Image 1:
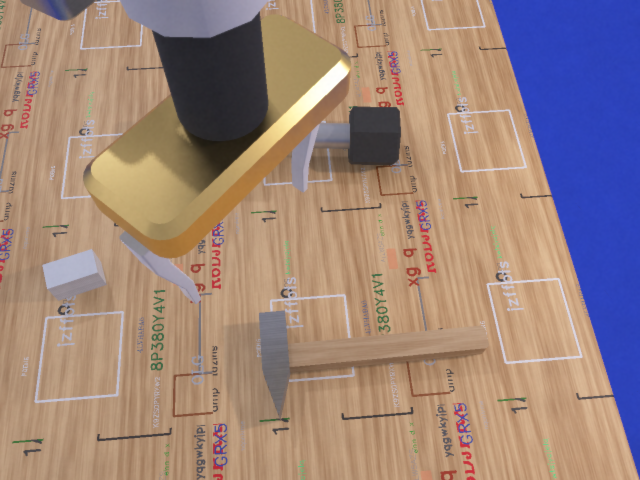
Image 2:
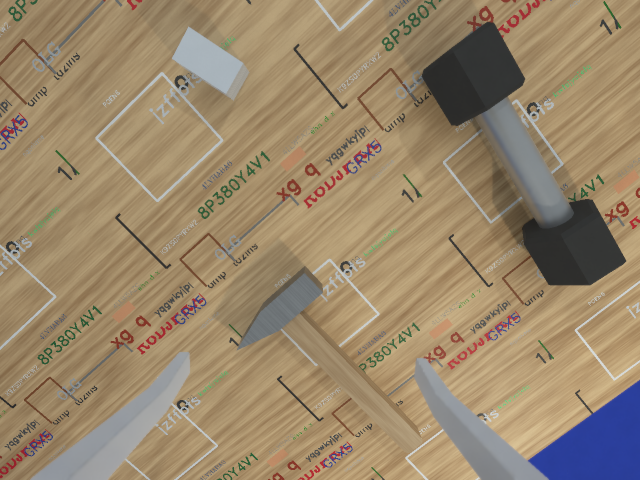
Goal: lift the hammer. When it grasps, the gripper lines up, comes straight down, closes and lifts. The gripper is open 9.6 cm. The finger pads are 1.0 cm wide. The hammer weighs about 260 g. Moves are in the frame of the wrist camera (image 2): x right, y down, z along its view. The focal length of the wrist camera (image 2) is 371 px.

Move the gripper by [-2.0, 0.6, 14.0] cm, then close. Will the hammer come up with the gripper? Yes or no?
Yes

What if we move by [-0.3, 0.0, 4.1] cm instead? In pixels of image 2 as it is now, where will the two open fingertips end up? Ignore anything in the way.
[210, 337] and [389, 342]

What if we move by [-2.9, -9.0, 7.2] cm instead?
[183, 178] and [338, 185]

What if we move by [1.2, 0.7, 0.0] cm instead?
[217, 379] and [442, 384]

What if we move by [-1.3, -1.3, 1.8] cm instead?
[175, 323] and [377, 328]

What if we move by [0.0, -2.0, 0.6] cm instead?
[195, 313] and [412, 320]

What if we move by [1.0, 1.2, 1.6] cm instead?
[223, 377] and [427, 381]

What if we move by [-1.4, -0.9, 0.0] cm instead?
[157, 342] and [383, 348]
